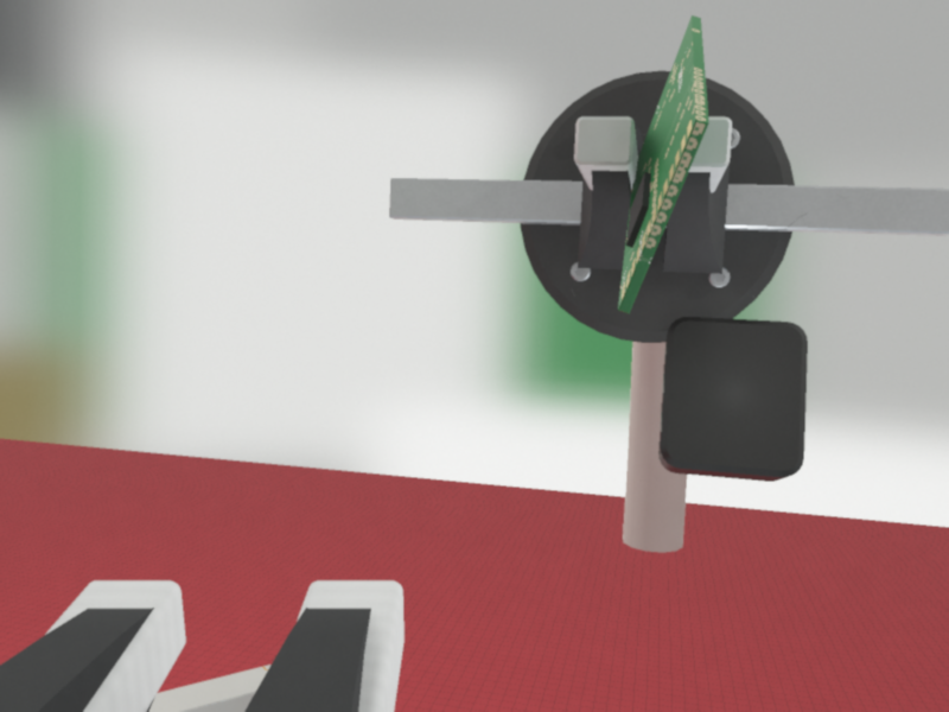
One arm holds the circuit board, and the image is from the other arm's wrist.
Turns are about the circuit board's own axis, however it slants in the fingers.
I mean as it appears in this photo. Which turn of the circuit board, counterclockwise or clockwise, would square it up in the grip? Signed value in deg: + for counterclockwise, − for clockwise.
17
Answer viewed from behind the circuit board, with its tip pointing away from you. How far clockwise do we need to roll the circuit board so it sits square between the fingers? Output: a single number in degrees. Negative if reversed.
17
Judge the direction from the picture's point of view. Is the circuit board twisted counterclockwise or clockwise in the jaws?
clockwise
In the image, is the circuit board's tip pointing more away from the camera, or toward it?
toward
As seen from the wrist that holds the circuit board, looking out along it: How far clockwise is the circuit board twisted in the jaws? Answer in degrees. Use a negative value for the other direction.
-17
